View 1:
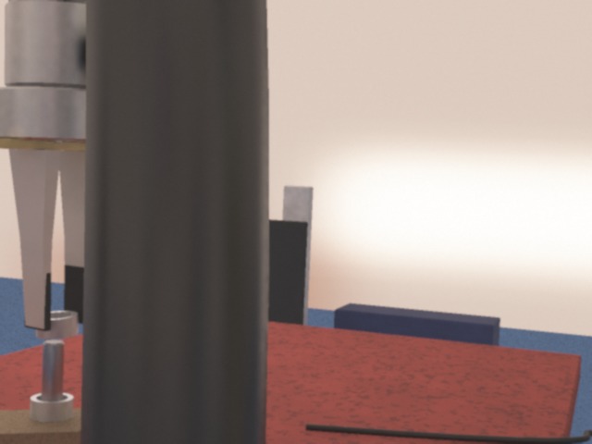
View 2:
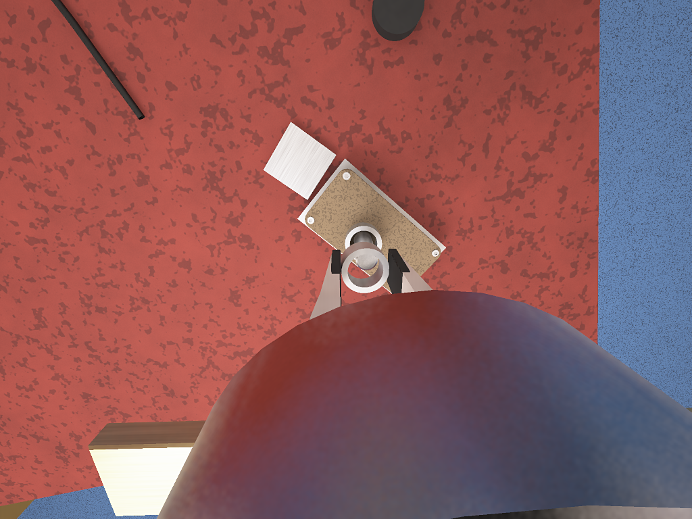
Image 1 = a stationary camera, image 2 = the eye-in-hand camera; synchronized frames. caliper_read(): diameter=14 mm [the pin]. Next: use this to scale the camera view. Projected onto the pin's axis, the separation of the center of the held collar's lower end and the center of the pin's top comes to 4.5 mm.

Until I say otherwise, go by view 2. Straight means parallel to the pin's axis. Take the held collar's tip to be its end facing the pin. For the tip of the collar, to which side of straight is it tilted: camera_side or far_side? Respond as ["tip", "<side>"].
["tip", "camera_side"]
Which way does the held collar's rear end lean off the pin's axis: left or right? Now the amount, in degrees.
Right, 5°
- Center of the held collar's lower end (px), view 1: [57, 334]
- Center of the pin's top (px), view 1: [53, 341]
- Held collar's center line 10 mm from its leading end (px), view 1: [56, 319]
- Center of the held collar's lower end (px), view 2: [362, 263]
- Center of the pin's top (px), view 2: [366, 260]
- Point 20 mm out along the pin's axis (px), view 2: [369, 272]
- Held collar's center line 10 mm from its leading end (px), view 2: [364, 269]
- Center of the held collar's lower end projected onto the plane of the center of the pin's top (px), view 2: [361, 260]
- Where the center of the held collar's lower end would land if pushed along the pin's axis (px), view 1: [57, 341]
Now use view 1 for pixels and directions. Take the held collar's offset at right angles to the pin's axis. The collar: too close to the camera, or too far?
Too far
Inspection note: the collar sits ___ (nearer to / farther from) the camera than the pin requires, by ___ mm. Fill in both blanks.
Farther from, 2.0 mm
